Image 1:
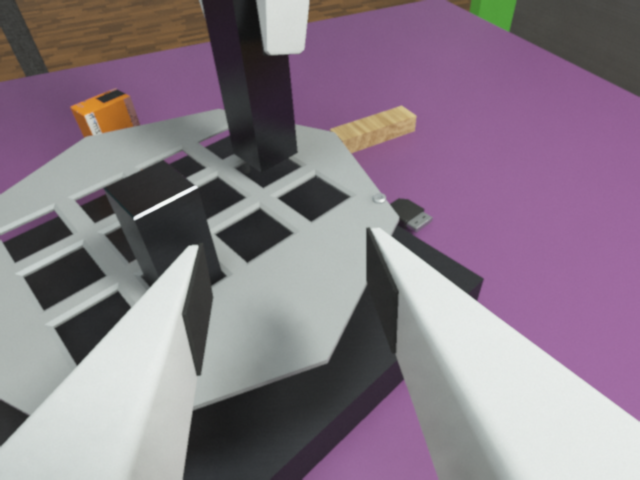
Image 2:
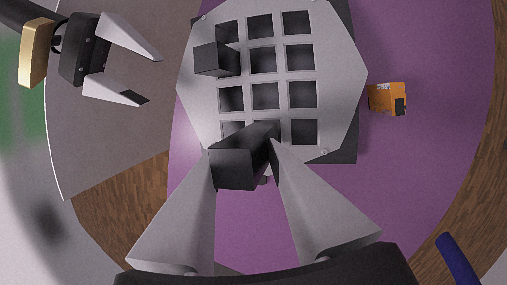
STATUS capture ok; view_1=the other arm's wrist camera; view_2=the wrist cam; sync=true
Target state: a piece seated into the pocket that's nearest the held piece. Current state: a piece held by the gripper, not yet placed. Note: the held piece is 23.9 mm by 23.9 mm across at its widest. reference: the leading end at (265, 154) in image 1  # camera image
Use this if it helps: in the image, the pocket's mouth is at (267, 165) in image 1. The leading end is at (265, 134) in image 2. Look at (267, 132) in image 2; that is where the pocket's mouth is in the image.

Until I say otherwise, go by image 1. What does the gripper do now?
It's lined up and straight, so slide it straight in.
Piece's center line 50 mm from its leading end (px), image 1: (251, 59)
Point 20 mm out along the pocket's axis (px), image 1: (262, 132)
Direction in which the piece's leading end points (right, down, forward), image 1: [0.05, 0.72, 0.70]
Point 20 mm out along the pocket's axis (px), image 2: (263, 137)
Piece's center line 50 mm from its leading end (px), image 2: (251, 149)
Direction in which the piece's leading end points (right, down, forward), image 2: [0.26, -0.25, 0.93]
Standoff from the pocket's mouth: 7.2 mm
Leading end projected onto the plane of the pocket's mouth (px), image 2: (267, 132)
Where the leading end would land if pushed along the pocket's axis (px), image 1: (267, 165)
